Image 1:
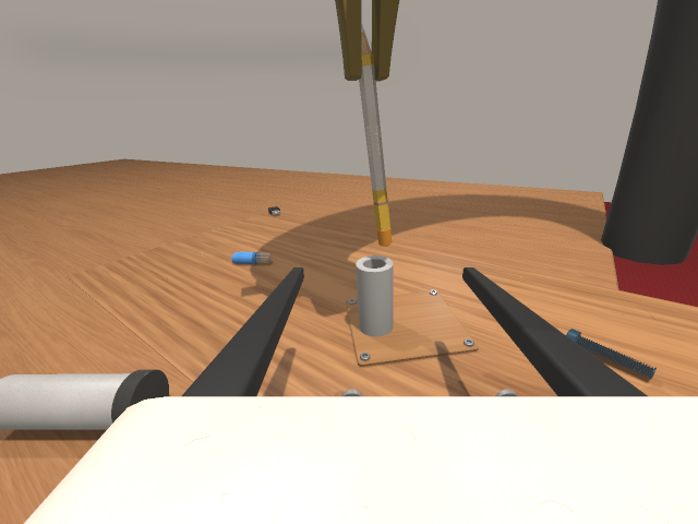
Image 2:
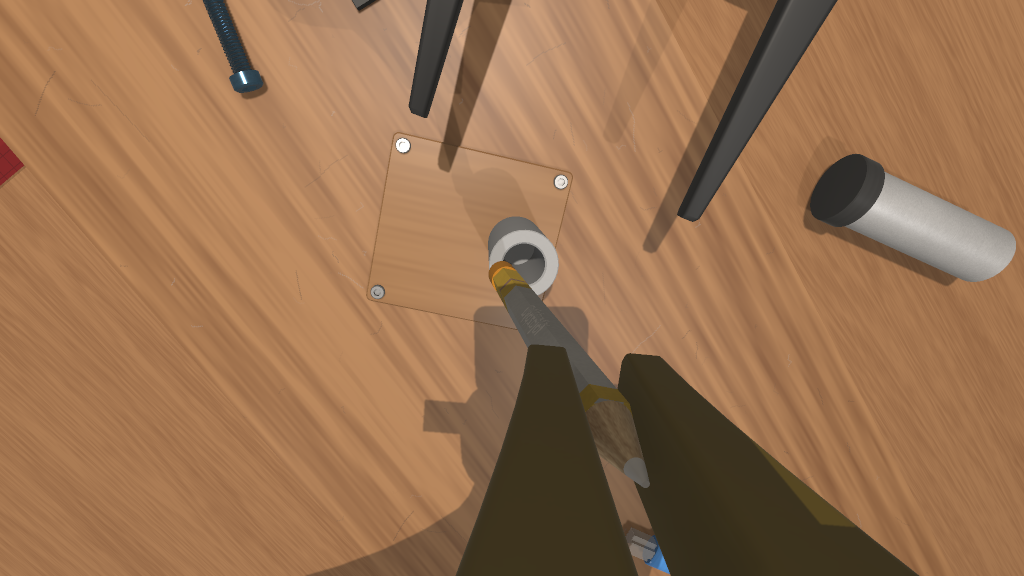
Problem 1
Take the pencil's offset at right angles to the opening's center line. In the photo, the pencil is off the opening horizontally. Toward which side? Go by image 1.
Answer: The right side
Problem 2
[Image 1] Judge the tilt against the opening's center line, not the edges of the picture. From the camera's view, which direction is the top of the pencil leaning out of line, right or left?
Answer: Left
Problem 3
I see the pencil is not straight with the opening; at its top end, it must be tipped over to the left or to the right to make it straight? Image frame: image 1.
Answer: It must be tipped to the right.
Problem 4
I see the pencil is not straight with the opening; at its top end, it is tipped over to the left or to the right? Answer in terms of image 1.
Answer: It is tipped to the left.
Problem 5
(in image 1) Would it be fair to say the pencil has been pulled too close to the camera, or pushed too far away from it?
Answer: pushed
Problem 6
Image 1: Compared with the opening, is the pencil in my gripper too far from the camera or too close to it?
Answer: It's too far from the camera.
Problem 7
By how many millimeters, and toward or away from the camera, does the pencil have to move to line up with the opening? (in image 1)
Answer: 4 mm toward the camera.
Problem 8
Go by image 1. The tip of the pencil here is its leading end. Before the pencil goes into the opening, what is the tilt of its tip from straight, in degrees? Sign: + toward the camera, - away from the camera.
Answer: -3°
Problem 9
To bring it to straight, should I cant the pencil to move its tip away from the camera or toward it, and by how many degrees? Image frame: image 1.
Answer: Tip toward the camera, 3°
